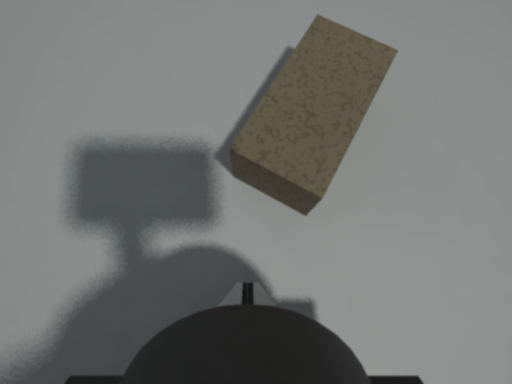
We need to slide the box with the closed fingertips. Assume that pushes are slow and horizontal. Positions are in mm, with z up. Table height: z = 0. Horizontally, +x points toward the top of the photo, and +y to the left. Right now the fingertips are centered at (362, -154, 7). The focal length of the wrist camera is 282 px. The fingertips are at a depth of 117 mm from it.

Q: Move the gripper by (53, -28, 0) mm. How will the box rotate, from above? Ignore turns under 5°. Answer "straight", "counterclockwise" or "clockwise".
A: counterclockwise

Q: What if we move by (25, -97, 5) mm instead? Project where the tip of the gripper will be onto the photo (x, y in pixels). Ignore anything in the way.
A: (471, 236)

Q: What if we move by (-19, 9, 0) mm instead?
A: (225, 349)
